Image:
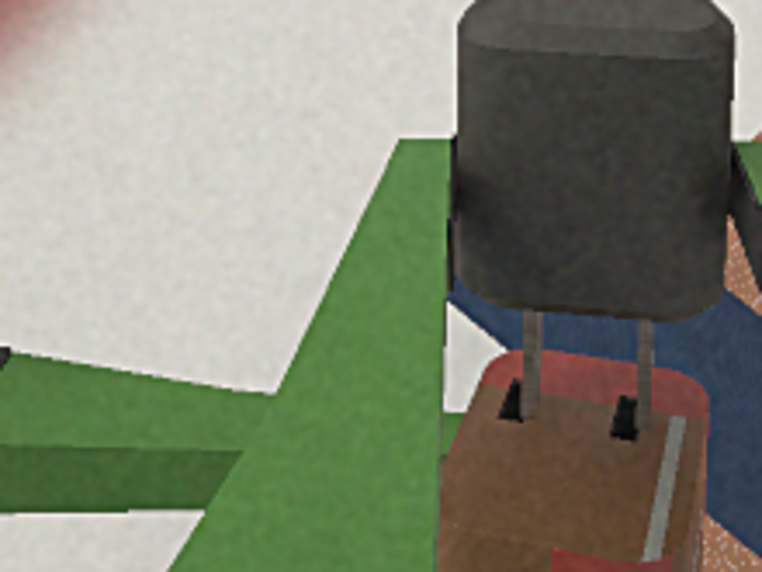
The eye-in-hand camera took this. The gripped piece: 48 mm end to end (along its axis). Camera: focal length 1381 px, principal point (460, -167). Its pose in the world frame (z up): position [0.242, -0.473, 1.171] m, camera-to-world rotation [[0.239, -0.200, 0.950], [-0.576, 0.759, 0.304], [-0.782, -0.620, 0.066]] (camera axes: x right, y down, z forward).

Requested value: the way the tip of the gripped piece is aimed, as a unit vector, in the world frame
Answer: [-0.02, 0.80, -0.59]
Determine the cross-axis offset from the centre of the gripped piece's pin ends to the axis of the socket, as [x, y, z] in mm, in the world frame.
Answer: [0.1, 1.0, 1.3]
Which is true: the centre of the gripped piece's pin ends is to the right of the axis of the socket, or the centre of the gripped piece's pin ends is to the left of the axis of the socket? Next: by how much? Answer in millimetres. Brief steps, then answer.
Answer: Tip at (587, 409), socket at (572, 408)
Gap along the axis ≈ 0.2 mm
Pushed straight in, it lands at (587, 411)
Its miss has a component of 14.1 px to the right
Scale that way ≈ 8.84 px/mm
Offset = 14.1 / 8.84 = 1.6 mm
Final answer: Right, 1.6 mm
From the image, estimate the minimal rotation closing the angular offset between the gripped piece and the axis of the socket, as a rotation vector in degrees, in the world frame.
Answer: [0, -1, -1]
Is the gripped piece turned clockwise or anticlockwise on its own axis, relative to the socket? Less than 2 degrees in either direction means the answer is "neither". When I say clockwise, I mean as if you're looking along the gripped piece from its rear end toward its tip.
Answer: Anticlockwise
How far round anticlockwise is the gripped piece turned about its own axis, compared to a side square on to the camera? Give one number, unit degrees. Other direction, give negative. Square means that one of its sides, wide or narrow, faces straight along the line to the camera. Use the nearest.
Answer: -3
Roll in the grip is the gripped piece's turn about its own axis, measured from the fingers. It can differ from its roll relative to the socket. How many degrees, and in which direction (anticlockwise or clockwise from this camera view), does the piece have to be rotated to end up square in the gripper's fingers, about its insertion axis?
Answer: 9°, anticlockwise
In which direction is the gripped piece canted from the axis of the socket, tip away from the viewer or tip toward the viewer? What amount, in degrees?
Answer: Toward, 1 degree
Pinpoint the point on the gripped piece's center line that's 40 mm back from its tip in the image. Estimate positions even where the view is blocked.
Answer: (594, 75)
